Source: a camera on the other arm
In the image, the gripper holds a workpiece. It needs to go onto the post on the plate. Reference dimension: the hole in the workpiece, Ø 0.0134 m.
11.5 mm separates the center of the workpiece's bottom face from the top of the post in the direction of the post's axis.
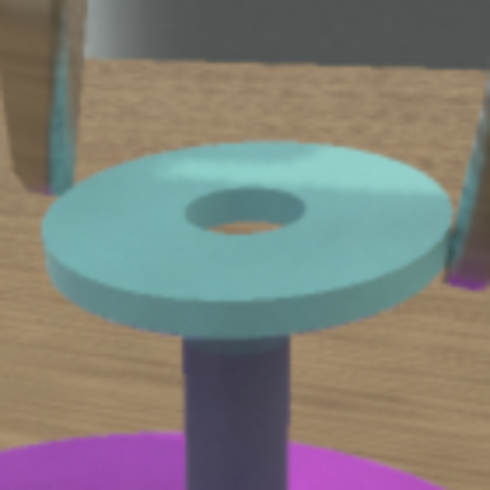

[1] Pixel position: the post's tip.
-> (236, 334)

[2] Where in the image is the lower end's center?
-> (245, 245)

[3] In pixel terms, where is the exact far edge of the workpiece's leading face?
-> (244, 174)

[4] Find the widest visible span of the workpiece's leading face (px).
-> 401 px

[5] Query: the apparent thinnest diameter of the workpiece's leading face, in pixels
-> 165 px

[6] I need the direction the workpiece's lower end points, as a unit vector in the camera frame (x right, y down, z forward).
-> [0.06, 0.83, 0.56]

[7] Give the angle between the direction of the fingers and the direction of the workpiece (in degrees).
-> 11 degrees

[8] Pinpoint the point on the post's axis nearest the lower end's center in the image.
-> (236, 239)

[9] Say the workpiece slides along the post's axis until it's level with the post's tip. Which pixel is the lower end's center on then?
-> (245, 342)

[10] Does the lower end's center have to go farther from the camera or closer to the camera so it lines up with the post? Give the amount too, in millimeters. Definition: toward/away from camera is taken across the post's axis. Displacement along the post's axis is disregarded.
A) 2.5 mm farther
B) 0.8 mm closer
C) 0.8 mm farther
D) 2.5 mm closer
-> A

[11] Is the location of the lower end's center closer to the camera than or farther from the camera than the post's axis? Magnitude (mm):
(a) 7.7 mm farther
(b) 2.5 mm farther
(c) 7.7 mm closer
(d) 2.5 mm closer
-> d

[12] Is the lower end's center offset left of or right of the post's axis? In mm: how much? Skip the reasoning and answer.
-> Right, 1.1 mm

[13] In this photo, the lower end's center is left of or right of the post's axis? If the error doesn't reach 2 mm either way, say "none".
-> none

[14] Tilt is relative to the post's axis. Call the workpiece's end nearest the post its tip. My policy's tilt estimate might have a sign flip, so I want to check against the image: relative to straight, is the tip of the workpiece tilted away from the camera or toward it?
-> The tip is tilted away from the camera.
